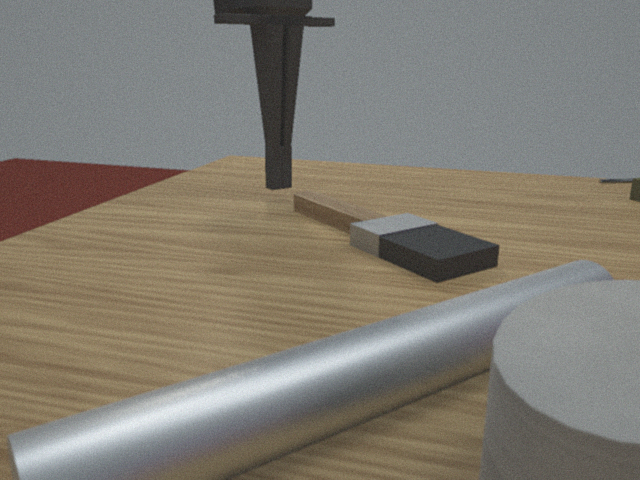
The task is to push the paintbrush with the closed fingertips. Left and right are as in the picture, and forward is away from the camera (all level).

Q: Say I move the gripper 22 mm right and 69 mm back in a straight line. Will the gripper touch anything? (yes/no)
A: yes
